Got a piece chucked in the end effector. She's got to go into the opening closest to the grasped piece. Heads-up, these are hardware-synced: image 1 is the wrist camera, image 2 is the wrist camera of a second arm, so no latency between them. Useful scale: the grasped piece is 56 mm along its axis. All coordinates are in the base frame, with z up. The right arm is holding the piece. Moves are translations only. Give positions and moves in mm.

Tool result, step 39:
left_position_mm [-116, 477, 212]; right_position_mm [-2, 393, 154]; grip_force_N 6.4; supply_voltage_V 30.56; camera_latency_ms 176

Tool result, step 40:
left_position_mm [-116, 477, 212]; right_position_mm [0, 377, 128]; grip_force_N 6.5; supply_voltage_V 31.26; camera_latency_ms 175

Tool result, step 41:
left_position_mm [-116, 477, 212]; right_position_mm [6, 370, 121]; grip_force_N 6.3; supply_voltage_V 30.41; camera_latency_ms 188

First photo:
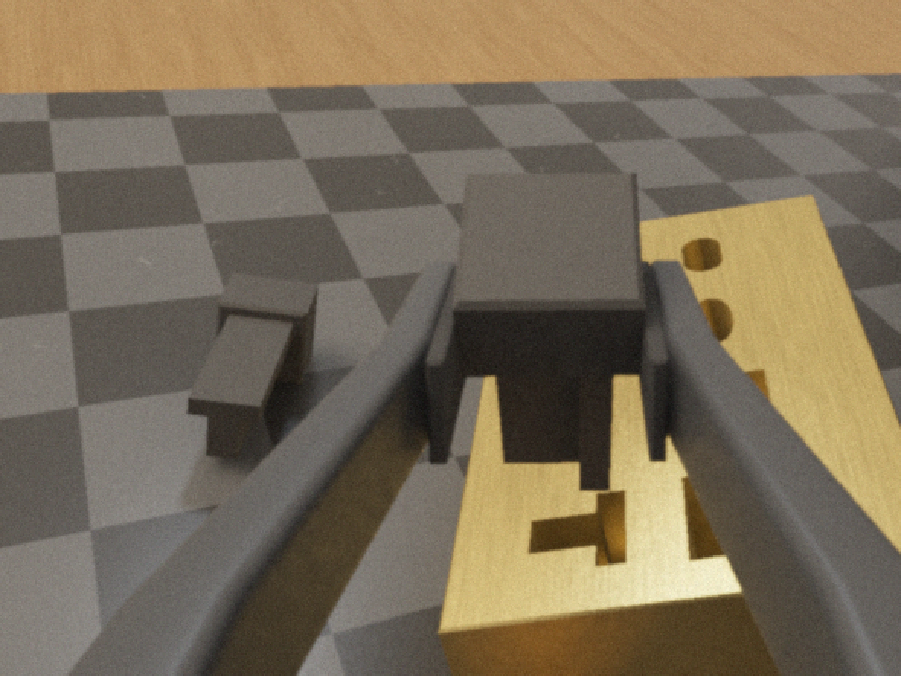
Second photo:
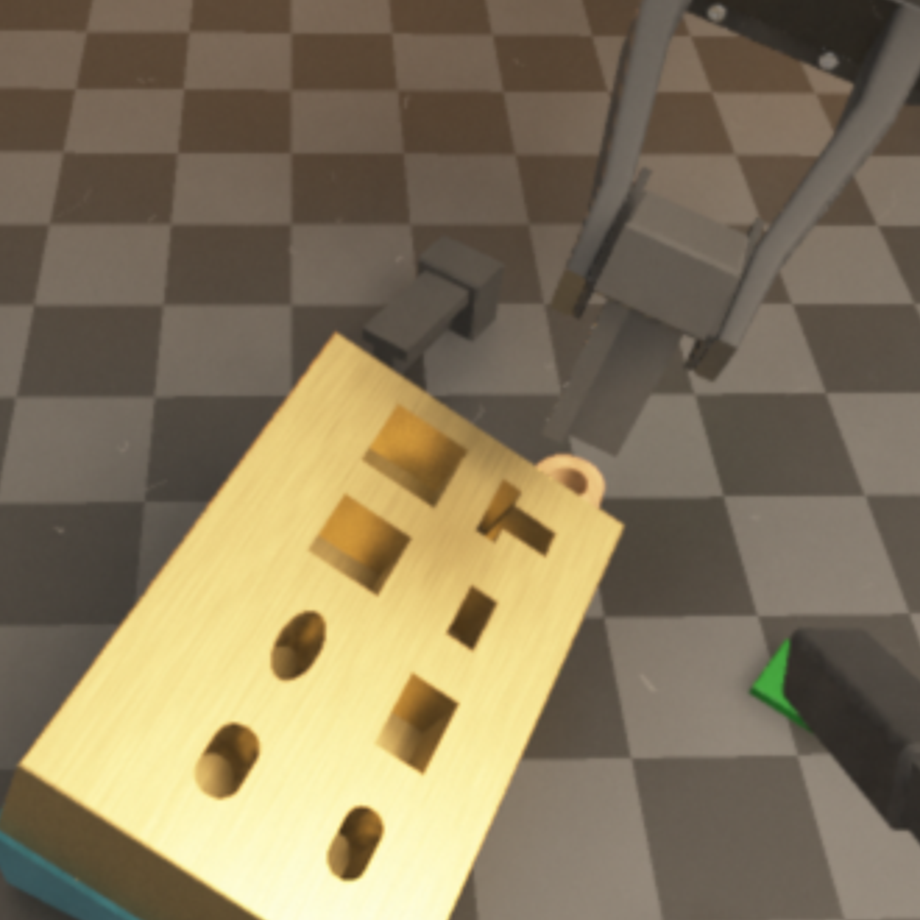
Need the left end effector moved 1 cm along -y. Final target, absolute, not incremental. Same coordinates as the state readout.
[-116, 467, 212]
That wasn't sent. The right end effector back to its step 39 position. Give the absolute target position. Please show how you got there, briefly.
Now at [6, 370, 121]
Move by [-8, 23, 33]
x: 6 - 8 = -2
y: 370 + 23 = 393
z: 121 + 33 = 154
Answer: [-2, 393, 154]
